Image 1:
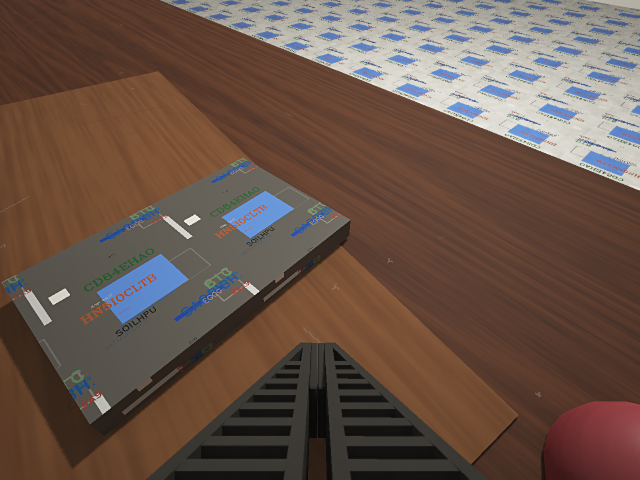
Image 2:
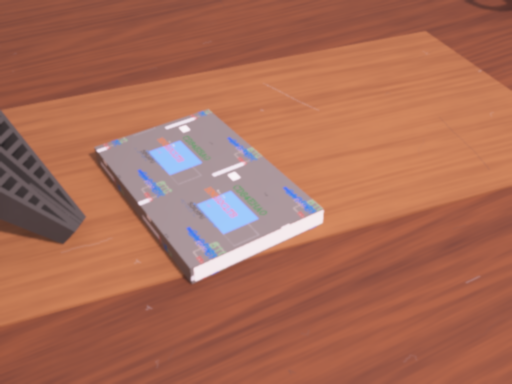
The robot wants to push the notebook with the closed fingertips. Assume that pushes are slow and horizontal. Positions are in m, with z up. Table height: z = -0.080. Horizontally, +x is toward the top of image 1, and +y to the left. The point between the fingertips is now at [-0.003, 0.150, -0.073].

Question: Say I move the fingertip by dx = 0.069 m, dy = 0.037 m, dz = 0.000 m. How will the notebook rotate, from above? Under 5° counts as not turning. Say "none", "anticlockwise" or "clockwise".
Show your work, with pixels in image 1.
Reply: The push goes from [317, 361] to [247, 239].
In image 1, it goes mostly up.
The center of mass is at [193, 256].
The push's line passes right of the center of mass.
Pushing up, right of the center of mass, turns it counterclockwise.
Answer: anticlockwise

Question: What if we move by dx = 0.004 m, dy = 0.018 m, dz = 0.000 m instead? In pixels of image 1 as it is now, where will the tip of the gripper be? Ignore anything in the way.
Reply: [272, 351]

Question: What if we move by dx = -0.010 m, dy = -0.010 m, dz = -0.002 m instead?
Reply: [342, 389]
